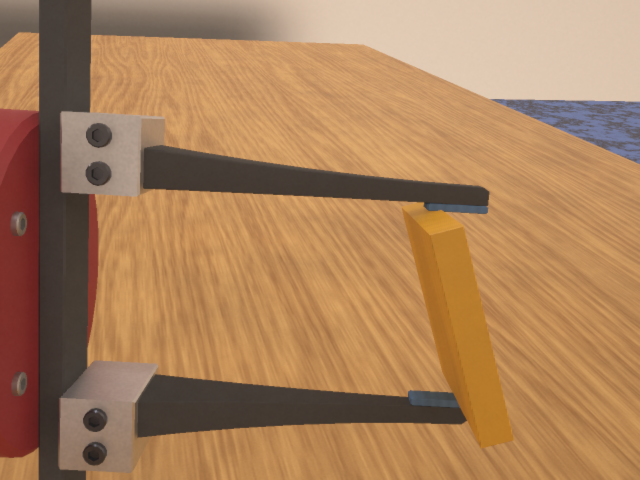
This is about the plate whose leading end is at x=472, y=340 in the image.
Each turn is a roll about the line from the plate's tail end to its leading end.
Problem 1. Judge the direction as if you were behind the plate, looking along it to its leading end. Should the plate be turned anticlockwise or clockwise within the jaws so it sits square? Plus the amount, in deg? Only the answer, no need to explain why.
Anticlockwise, 18 degrees
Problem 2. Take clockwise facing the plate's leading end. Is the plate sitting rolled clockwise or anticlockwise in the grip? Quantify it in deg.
Anticlockwise, 18 degrees
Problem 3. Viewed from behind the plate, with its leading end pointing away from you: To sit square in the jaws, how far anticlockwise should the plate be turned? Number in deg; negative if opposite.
+18
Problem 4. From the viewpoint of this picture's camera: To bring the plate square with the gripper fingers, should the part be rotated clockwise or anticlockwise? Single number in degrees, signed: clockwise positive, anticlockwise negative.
+18
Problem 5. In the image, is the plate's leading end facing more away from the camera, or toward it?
Toward
